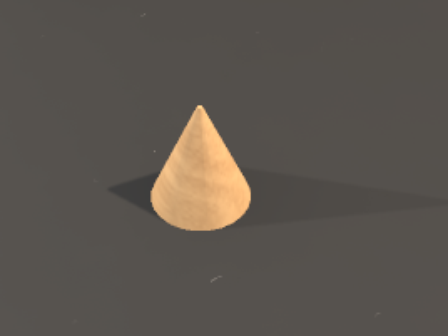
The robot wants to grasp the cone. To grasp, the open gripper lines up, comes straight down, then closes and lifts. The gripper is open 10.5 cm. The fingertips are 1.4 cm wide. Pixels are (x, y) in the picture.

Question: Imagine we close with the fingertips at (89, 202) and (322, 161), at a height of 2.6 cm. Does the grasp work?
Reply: No.
